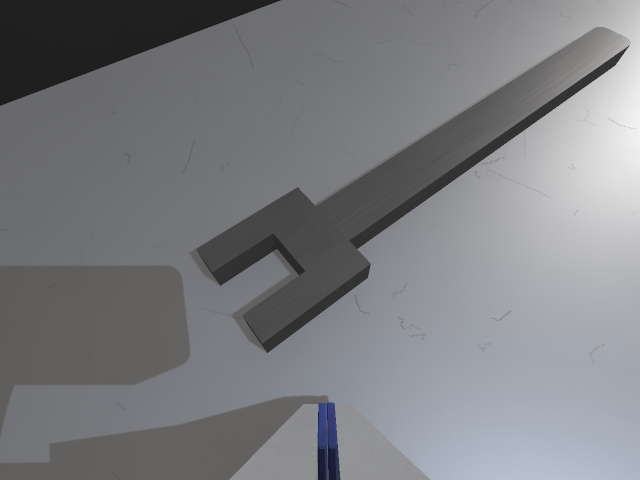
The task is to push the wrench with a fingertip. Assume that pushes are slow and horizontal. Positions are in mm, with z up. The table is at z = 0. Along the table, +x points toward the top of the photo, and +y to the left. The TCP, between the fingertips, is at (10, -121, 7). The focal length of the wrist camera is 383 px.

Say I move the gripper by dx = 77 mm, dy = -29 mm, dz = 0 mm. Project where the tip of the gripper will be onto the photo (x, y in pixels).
(397, 213)

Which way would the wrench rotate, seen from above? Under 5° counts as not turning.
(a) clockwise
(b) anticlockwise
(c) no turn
c
